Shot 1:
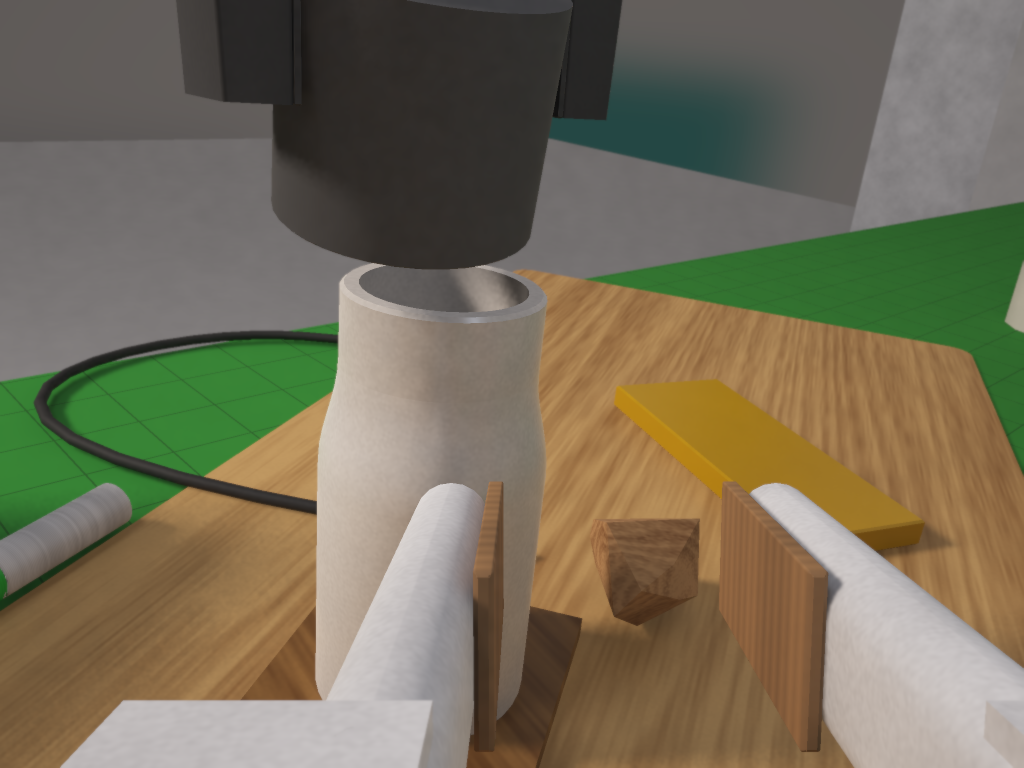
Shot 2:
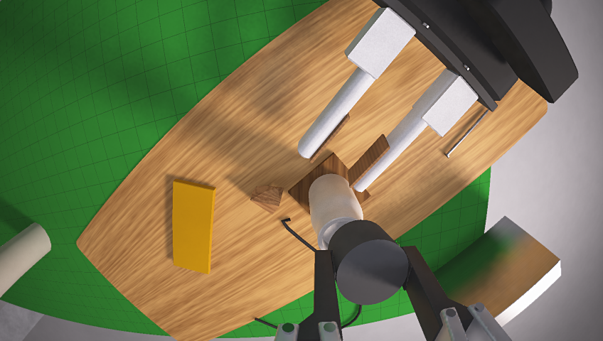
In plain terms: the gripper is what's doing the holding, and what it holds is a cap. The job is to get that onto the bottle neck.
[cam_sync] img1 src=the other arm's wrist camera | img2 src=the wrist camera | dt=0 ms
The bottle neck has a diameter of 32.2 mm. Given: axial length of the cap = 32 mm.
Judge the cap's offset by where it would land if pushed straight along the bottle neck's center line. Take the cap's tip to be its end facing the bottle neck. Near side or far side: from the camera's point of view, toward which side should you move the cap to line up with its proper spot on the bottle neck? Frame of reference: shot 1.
Far side
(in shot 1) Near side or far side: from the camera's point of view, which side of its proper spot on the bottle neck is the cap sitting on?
Near side
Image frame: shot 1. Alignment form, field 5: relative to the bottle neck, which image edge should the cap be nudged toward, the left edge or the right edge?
Right edge
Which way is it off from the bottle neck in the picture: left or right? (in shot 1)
Left
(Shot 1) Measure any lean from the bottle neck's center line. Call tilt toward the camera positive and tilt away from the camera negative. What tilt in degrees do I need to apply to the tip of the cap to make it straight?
+10.0°
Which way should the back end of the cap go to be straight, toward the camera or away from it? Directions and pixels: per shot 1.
Away from the camera, by 10.0°.
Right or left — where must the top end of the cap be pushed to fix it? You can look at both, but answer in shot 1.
It must be pushed to the left.
